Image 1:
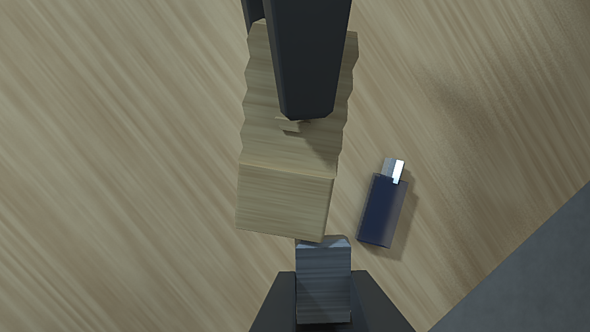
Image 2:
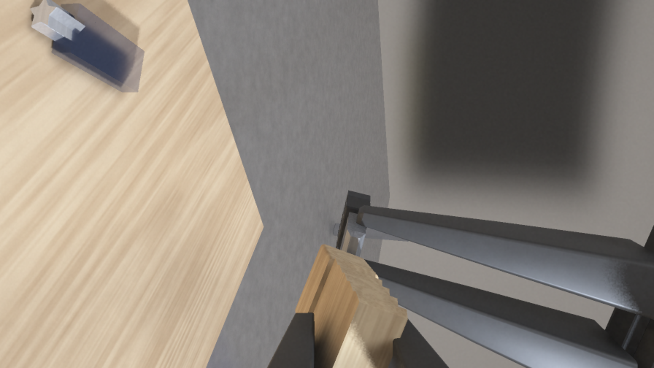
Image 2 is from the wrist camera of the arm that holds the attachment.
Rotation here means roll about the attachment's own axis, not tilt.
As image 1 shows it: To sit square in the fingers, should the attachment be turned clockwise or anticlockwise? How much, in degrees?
23° anticlockwise

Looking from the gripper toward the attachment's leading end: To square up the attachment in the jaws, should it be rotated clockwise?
No

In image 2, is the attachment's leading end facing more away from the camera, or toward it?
Away

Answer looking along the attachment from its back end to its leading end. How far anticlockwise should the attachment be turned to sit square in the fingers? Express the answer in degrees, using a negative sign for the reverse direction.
23

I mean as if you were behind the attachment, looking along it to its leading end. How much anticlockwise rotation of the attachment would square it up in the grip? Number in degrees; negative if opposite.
23
